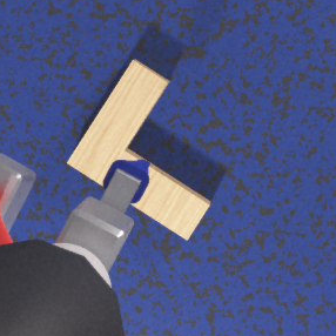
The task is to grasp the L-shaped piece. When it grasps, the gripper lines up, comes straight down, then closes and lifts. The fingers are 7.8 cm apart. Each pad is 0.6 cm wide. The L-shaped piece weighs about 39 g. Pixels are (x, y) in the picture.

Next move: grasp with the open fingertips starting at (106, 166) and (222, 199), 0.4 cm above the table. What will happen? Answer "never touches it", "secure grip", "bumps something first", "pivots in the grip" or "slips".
bumps something first
